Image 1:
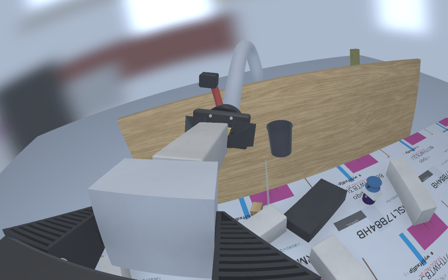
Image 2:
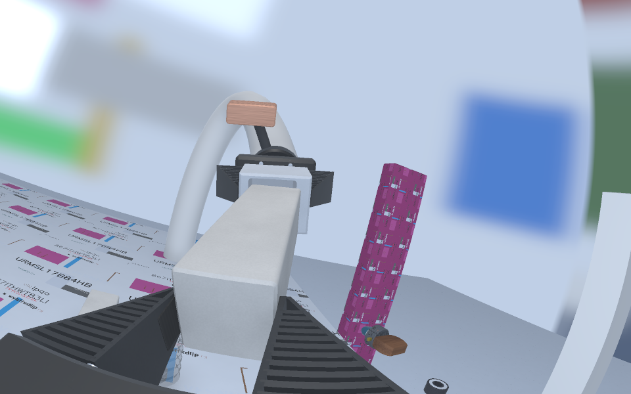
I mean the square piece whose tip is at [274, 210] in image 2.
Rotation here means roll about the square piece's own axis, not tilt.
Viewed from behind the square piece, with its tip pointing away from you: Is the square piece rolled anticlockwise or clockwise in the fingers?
clockwise
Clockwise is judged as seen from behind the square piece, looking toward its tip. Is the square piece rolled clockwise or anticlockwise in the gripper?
clockwise
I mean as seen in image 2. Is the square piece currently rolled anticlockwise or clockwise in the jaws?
clockwise
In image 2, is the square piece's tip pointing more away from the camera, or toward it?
away
